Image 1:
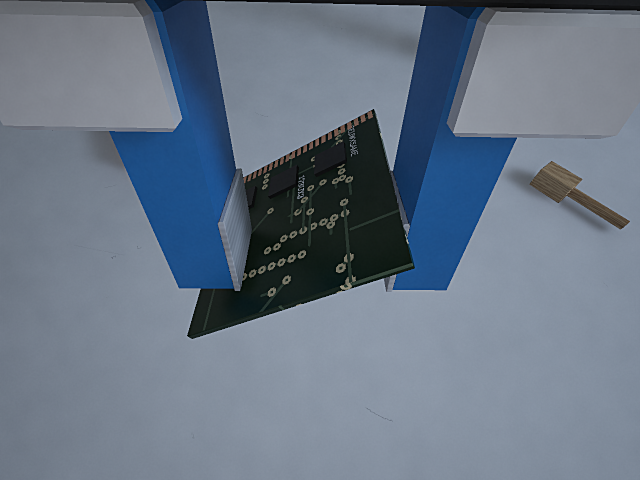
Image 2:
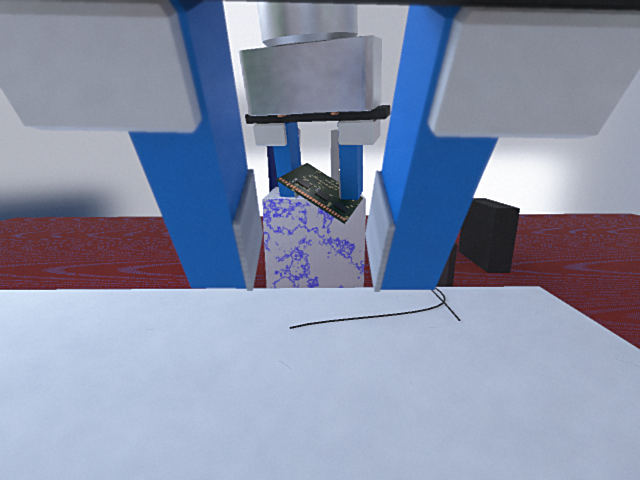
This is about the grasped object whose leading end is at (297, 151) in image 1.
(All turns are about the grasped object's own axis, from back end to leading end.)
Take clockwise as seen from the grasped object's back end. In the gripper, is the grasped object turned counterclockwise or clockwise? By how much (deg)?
Counterclockwise, 31.1°
